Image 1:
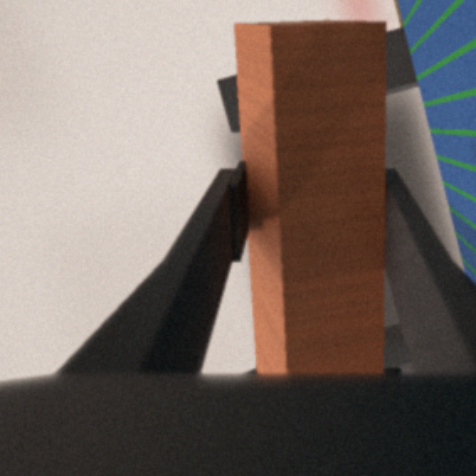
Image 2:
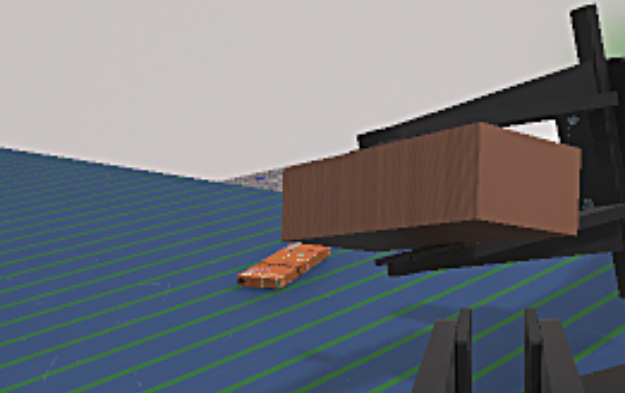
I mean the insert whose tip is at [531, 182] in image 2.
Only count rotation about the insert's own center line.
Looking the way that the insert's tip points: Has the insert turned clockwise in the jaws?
no
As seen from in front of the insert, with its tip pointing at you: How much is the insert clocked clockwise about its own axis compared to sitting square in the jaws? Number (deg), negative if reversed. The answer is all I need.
17.1
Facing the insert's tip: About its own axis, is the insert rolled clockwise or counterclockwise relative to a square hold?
clockwise
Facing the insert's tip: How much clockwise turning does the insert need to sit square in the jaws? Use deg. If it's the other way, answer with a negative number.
-17.1
